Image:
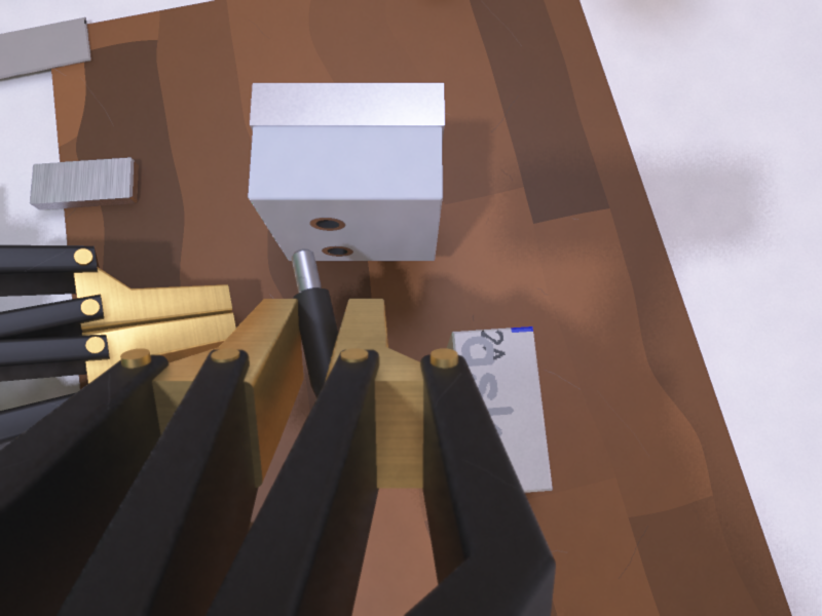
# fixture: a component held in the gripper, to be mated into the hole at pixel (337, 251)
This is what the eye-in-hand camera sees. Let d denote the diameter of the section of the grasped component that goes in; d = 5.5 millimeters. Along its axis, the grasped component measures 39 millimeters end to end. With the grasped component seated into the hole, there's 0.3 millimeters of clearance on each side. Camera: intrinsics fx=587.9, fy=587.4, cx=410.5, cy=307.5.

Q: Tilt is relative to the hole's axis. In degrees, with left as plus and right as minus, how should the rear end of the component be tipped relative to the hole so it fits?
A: +13.7°
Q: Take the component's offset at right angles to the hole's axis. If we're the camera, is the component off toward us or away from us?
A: toward us
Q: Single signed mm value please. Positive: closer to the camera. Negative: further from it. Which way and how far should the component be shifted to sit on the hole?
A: -29.0
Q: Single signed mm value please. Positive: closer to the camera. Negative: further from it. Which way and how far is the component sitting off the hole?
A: 29.0
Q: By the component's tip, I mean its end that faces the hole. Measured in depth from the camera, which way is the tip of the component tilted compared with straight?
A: Away from the camera
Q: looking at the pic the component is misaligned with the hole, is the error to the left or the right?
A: to the left
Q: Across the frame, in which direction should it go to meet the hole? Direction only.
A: right
